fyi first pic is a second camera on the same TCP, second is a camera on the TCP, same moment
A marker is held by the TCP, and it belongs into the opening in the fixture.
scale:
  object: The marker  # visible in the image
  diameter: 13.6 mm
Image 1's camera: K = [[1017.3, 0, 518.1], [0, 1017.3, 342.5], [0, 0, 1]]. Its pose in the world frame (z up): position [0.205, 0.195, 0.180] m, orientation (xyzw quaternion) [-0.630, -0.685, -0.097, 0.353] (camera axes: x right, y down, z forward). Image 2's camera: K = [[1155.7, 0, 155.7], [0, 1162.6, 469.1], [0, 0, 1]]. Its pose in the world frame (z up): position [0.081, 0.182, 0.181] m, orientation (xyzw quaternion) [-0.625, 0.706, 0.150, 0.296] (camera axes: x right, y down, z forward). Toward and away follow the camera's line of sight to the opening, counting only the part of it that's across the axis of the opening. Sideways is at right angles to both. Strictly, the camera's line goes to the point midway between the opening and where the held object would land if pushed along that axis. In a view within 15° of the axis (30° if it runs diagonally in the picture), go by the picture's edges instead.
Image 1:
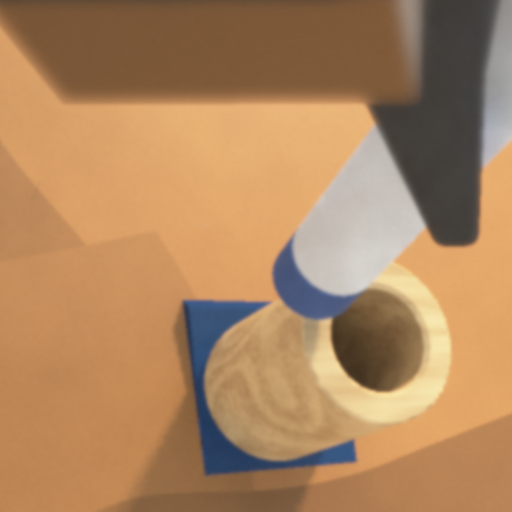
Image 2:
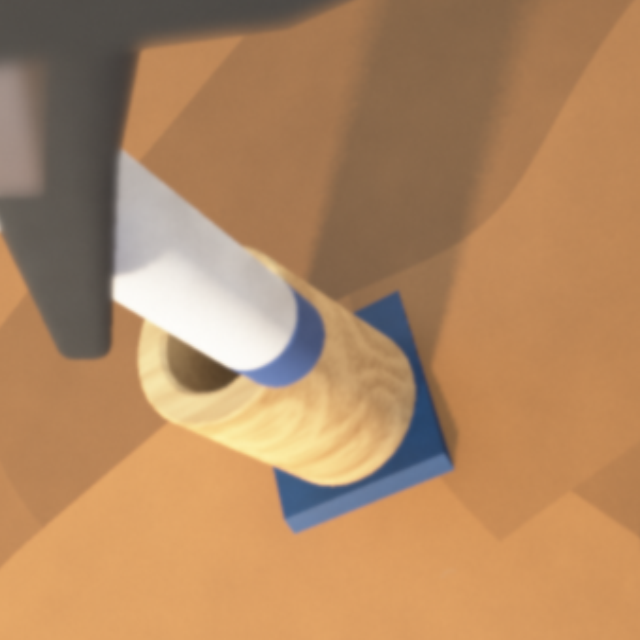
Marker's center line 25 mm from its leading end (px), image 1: [370, 213]
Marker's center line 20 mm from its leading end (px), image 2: [221, 299]
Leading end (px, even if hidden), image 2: [283, 342]
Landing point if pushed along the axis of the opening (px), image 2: [291, 347]
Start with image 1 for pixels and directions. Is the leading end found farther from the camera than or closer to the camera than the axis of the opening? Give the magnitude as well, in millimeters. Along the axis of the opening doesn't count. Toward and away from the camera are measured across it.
8.1 mm closer
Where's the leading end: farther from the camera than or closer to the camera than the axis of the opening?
Closer
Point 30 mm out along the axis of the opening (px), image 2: [78, 262]
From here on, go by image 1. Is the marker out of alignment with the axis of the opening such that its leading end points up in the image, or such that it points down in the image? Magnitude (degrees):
9 degrees down
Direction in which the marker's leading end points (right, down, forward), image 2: [0.49, 0.18, 0.85]
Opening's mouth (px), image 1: [381, 338]
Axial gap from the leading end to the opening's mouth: 2.3 mm
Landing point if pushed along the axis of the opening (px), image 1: [305, 286]
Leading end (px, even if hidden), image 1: [312, 282]
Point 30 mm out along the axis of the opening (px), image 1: [487, 289]
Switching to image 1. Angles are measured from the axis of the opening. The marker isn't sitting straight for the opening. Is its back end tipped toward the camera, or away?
Toward
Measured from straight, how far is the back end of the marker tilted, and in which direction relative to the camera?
4°, toward the camera
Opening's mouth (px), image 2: [209, 334]
